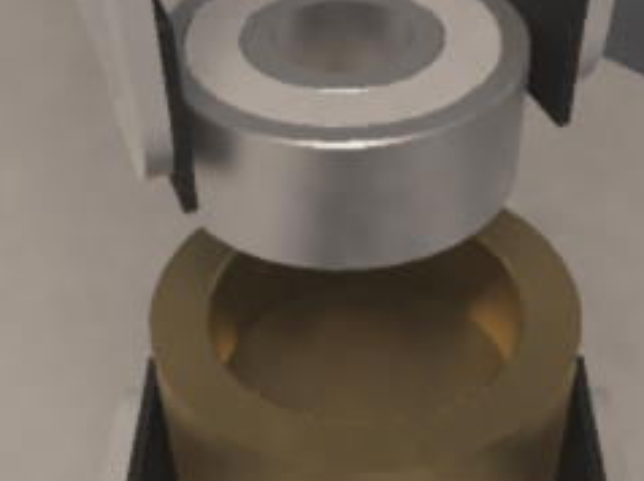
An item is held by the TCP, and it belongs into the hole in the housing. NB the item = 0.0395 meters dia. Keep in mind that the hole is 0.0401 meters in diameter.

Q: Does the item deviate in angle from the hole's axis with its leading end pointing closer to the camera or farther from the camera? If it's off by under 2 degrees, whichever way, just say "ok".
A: ok
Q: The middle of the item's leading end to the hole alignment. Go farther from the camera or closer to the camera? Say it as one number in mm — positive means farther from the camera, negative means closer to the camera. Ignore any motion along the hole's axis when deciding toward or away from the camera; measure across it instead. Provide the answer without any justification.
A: -1.2
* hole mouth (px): (365, 301)
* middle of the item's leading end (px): (345, 155)
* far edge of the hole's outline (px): (363, 204)
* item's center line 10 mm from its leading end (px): (343, 80)
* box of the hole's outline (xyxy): [209, 204, 522, 420]
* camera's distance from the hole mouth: 14.2 cm
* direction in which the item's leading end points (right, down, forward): [0.00, 0.71, 0.70]
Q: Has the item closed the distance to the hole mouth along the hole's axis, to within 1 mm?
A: no
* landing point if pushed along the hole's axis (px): (348, 295)
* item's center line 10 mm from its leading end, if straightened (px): (343, 80)
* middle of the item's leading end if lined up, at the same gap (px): (364, 161)
